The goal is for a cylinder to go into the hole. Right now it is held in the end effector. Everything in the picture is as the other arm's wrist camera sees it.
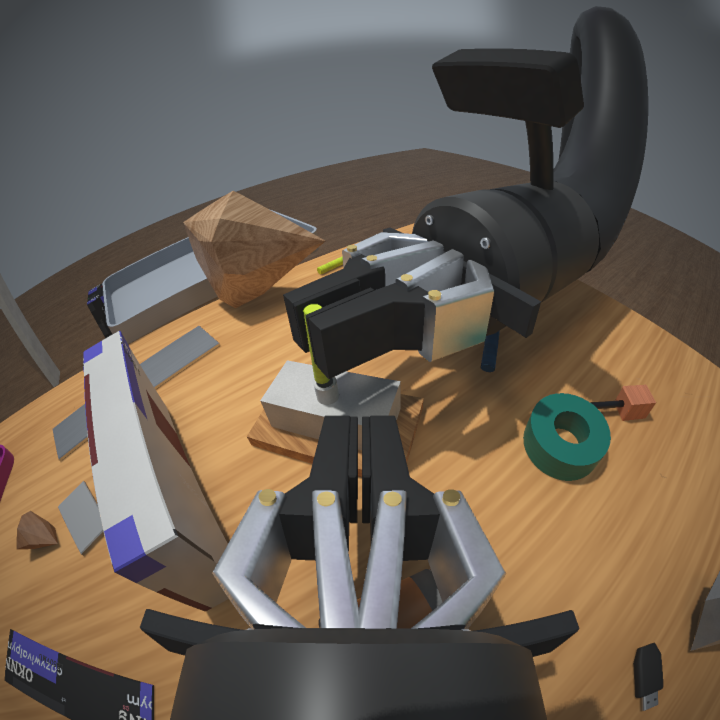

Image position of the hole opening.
(324, 381)
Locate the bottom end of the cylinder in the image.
(322, 378)
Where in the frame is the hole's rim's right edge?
(332, 379)
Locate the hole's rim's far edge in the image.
(323, 375)
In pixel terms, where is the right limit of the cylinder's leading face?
(330, 377)
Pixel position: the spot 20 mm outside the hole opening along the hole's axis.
(317, 346)
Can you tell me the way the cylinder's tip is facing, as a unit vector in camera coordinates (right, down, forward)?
[0.02, 0.72, 0.70]
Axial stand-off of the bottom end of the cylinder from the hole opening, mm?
2.2 mm
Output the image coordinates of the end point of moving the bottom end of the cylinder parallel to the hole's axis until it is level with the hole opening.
(323, 382)
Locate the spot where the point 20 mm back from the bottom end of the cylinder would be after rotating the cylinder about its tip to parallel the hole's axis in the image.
(314, 342)
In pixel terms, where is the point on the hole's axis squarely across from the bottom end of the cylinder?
(323, 377)
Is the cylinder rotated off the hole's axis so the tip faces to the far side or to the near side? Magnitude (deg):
1.7 deg to the far side
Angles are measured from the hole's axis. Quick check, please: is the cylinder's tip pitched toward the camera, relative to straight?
No
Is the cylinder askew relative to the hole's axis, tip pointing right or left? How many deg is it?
3.1 deg left
